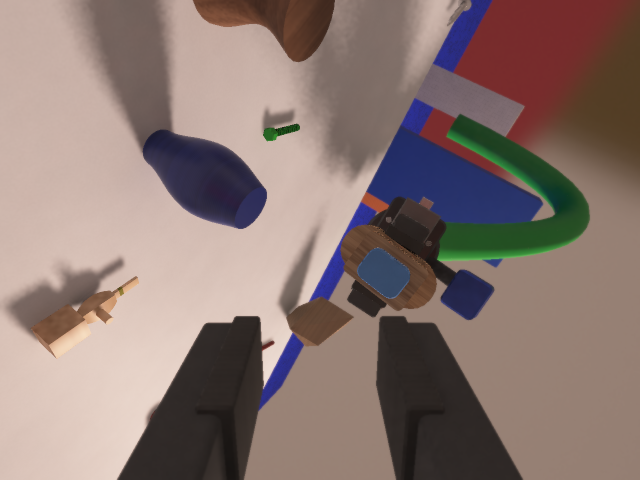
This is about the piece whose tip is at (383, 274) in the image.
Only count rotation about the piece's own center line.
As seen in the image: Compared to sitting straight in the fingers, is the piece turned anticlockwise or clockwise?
clockwise

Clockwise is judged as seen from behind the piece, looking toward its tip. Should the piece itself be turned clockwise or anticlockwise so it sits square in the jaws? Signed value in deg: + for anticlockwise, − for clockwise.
-5

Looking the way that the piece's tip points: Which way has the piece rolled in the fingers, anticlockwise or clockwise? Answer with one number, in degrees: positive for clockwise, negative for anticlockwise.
-5

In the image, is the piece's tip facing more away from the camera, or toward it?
toward

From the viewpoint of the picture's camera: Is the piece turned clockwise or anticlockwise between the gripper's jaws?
clockwise
